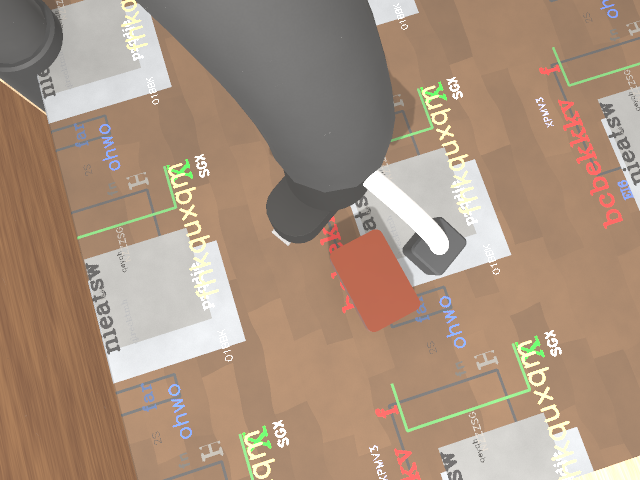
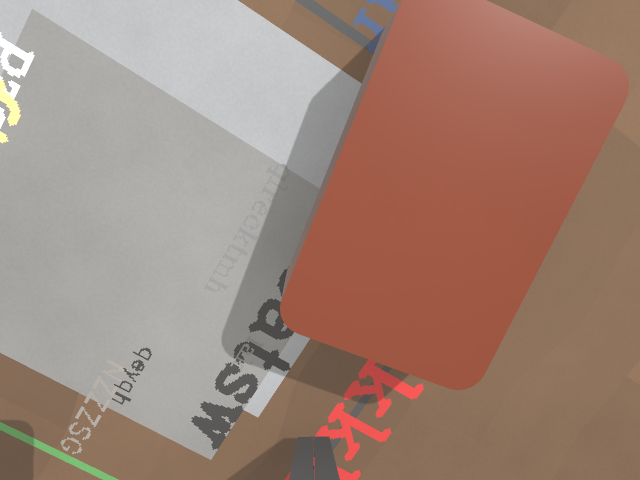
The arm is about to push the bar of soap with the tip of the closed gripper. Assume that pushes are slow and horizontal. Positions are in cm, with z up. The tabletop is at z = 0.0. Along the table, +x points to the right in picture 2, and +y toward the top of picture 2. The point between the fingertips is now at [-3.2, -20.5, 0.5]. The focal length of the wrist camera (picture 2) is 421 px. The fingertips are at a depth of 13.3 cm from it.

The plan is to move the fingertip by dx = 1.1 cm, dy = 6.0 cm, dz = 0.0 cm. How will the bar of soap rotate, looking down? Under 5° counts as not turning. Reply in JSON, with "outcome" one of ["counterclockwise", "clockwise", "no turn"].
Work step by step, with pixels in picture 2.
The push goes from [313, 459] to [352, 275].
In picture 2, it goes mostly up.
The center of mass is at [431, 198]. Projected to the push's height, it's at [423, 196].
The push's line passes left of the center of mass.
Pushing up, left of the center of mass, turns it clockwise.
Answer: {"outcome": "clockwise"}
